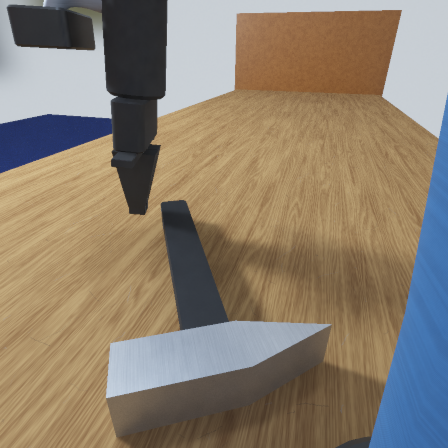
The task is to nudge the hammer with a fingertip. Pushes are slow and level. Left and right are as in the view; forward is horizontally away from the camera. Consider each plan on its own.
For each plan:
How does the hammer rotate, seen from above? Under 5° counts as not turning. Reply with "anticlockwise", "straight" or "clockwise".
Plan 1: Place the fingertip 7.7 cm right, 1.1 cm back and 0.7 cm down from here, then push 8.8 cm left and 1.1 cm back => anticlockwise
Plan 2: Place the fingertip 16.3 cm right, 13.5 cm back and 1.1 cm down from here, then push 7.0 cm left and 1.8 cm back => clockwise
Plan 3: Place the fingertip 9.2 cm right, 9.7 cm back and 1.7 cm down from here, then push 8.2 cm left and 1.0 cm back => anticlockwise
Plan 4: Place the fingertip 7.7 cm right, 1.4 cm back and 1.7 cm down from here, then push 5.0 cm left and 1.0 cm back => anticlockwise
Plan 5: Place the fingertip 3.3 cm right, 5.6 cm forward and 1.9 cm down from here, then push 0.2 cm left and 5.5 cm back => straight
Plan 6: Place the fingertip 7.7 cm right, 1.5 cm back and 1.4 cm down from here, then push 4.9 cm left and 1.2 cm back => anticlockwise
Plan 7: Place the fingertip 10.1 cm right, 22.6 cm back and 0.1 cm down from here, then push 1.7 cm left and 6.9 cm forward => anticlockwise
